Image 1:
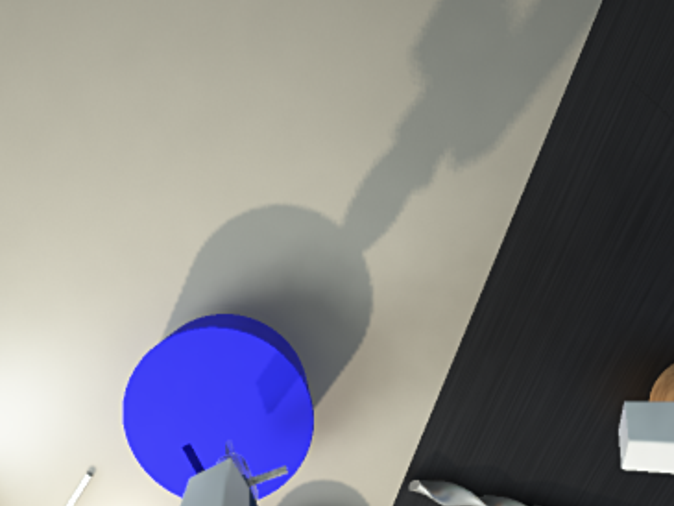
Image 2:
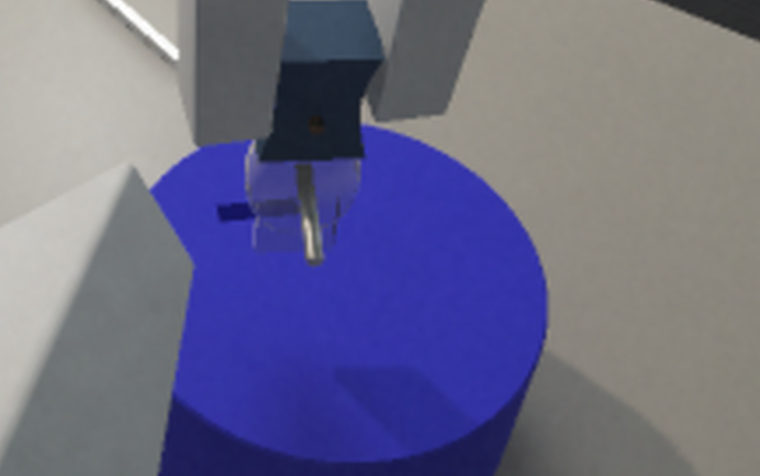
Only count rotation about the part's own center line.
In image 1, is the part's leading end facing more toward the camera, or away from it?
Away
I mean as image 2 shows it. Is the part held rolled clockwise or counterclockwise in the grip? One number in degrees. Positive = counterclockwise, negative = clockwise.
-9
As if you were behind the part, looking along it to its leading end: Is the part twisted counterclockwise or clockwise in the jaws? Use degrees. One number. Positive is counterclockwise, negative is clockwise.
-9
